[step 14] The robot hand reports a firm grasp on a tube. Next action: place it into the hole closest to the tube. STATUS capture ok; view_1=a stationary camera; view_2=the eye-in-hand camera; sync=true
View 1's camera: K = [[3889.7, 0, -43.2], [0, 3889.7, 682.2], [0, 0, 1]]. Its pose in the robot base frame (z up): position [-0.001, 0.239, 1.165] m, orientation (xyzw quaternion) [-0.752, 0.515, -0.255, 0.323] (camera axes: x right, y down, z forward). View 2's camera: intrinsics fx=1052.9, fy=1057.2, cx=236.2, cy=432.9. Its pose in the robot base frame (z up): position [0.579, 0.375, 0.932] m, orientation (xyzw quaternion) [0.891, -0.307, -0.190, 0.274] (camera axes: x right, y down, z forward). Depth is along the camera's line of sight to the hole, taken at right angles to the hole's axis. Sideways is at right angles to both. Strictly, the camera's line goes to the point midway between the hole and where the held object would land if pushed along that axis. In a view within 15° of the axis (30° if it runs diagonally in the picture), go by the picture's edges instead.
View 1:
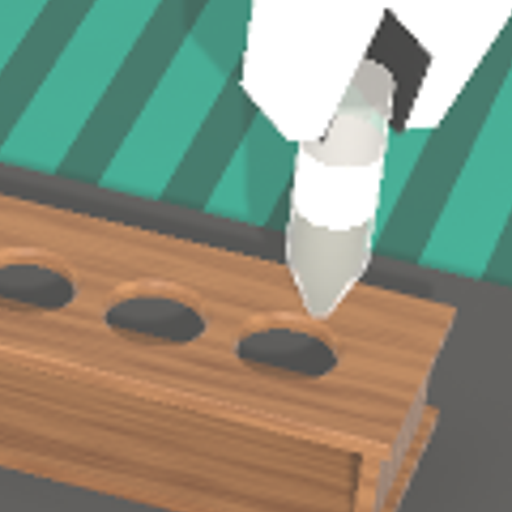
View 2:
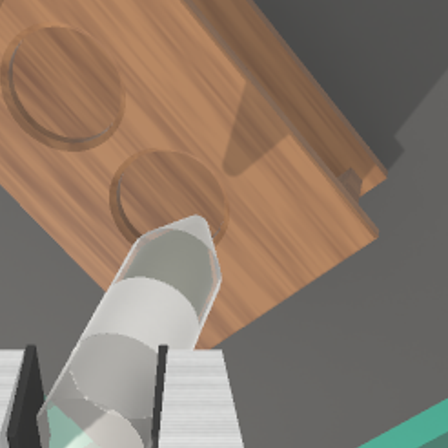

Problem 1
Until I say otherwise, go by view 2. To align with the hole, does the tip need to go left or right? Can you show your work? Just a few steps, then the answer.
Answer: Tip at (197, 225), hole at (169, 206)
Gap along the axis ≈ 5.2 mm
Pushed straight in, it lands at (204, 209)
Its miss has a component of 33.0 px right
Scale that way ≈ 6.69 px/mm
Offset = 33.0 / 6.69 = 4.9 mm
=> Left

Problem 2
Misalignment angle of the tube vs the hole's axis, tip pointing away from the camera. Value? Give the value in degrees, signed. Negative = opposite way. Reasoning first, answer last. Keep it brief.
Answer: Tip at (197, 225)
30 mm back along its center line: (135, 349)
If it were straight, that would be at (148, 334)
The difference has a component of 20.2 px away from the camera
At about 6.46 px/mm, that's 20.2 / 6.46 = 3.1 mm
Its back end leans asin(3.1 / 30) = 6° that way, so its tip points toward the camera
=> -6

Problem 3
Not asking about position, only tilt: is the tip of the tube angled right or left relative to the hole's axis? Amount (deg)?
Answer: Right, 1 deg
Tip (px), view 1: (318, 312)
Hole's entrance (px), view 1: (287, 345)
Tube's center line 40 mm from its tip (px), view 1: (345, 120)
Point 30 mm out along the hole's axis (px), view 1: (307, 193)
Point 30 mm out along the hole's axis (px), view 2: (117, 308)
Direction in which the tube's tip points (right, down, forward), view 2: [0.23, -0.66, 0.71]
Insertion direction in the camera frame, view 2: [0.17, -0.61, 0.78]
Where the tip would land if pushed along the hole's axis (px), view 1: (315, 337)
